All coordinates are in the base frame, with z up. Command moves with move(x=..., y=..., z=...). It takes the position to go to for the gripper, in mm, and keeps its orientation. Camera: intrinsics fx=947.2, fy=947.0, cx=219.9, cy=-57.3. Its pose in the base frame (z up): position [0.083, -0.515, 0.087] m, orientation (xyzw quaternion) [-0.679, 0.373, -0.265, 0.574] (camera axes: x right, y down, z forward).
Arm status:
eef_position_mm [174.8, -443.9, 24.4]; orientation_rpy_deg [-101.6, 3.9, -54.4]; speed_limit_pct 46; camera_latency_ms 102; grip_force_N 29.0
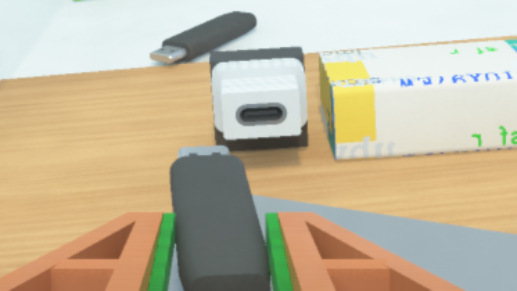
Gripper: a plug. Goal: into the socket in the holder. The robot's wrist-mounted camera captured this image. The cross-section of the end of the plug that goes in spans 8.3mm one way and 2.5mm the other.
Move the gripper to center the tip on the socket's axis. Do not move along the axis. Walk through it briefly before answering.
Now at [174.8, -443.9, 24.4]
Move by [6.1, -8.5, -9.8]
x: 174.8 + 6.1 = 180.9
y: -443.9 - 8.5 = -452.4
z: 24.4 - 9.8 = 14.6
Answer: move(x=180.9, y=-452.4, z=14.6)
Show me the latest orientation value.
[-101.6, 3.9, -54.4]
